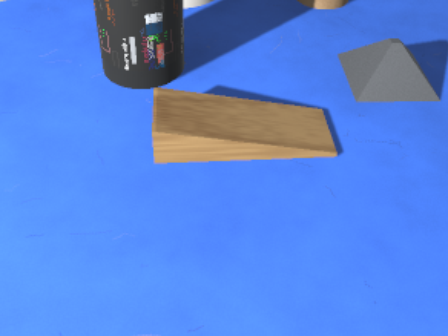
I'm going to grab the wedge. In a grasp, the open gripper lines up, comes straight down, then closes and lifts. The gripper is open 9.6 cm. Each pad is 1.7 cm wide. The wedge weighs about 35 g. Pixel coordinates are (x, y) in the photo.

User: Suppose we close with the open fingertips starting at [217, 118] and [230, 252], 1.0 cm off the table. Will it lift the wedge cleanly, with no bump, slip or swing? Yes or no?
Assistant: No
